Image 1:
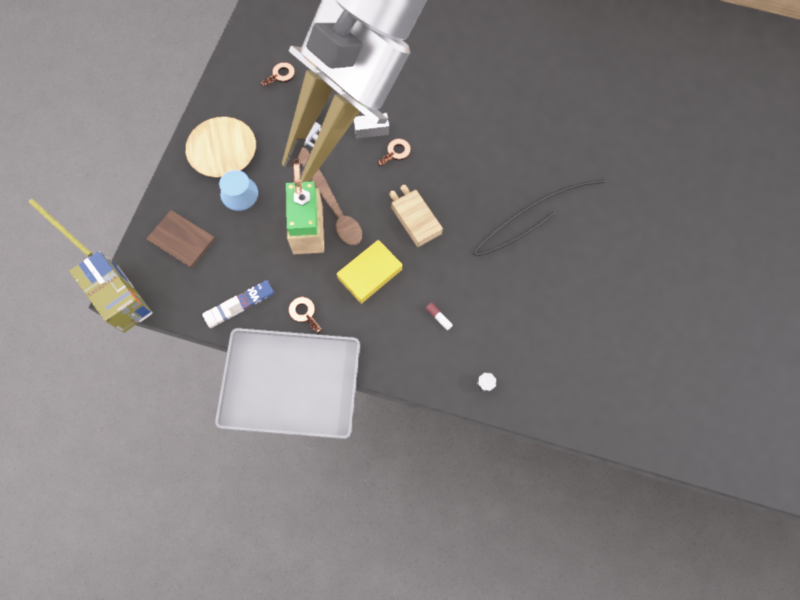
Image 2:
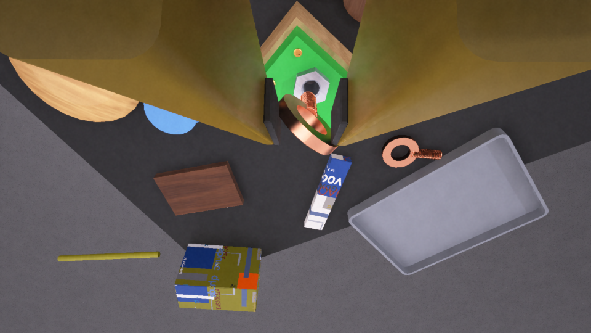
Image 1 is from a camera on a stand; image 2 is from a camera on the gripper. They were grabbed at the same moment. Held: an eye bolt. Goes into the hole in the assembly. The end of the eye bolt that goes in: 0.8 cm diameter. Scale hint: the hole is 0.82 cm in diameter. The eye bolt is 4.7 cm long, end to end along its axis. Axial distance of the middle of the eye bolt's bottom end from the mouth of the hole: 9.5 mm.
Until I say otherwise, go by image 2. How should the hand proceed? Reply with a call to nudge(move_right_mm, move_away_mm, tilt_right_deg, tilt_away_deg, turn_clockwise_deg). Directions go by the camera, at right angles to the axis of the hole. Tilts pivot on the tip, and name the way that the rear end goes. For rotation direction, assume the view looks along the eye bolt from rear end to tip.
nudge(2.0, -1.0, 1, 8, 0)
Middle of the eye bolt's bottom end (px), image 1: x=298, y=192
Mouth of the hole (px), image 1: x=301, y=196
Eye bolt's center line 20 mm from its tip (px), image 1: x=297, y=181
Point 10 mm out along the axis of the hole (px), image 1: x=300, y=192
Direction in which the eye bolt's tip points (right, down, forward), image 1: [-0.11, 0.42, 0.90]
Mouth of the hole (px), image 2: x=311, y=89
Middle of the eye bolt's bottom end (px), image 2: x=307, y=99
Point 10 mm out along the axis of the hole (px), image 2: x=311, y=97
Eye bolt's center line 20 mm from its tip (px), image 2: x=307, y=113
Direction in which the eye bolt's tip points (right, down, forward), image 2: [0.03, -0.47, 0.88]
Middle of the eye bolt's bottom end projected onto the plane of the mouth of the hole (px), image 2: x=307, y=91
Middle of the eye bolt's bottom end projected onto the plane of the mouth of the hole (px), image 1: x=299, y=196
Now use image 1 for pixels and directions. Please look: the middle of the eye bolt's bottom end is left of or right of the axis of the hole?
Left
